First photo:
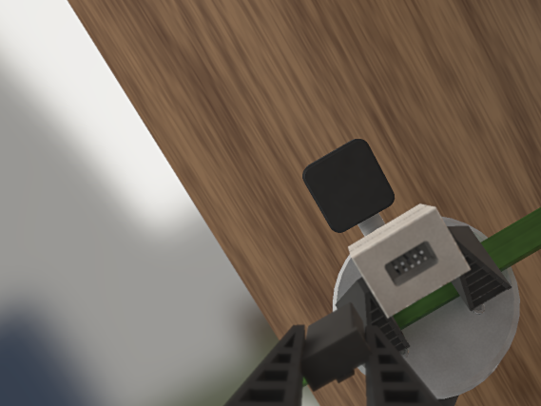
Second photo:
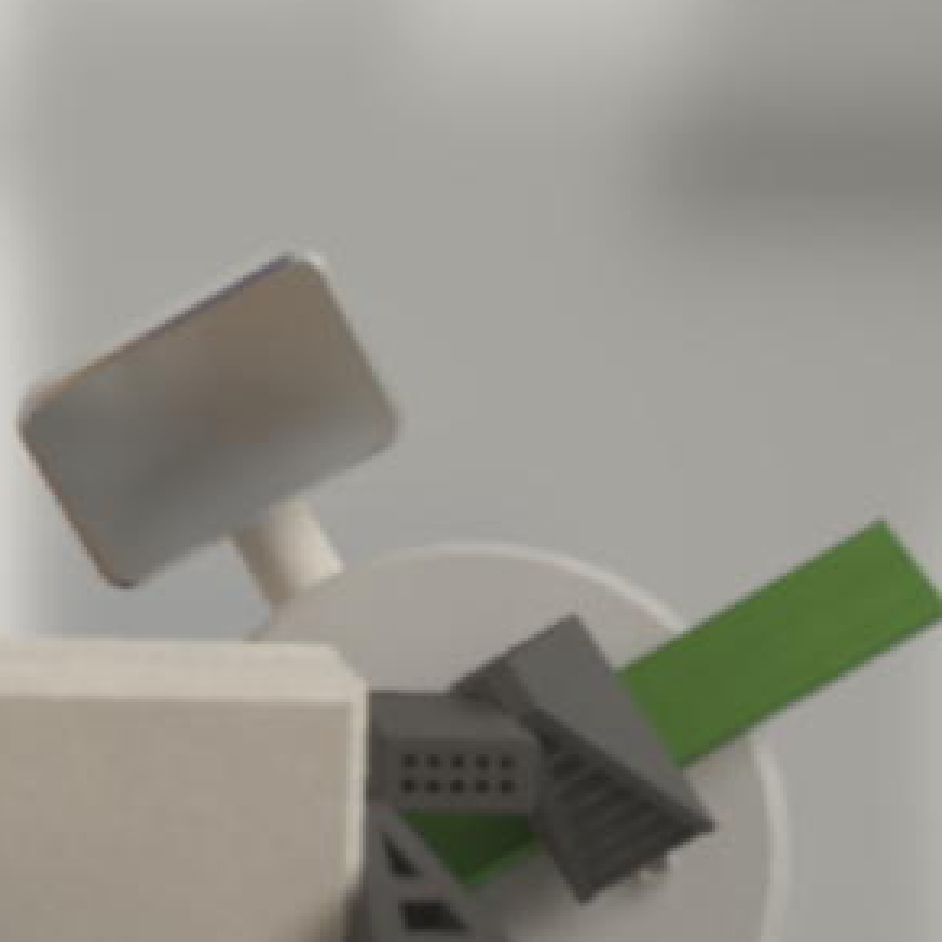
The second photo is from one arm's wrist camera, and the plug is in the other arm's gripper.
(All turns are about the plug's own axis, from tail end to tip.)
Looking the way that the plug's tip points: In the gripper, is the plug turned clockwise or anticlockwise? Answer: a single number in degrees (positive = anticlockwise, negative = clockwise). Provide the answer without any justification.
31

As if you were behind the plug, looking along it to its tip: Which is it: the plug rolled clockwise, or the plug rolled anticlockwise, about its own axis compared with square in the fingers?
Anticlockwise

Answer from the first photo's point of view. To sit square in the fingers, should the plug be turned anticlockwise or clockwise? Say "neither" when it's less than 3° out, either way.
Clockwise
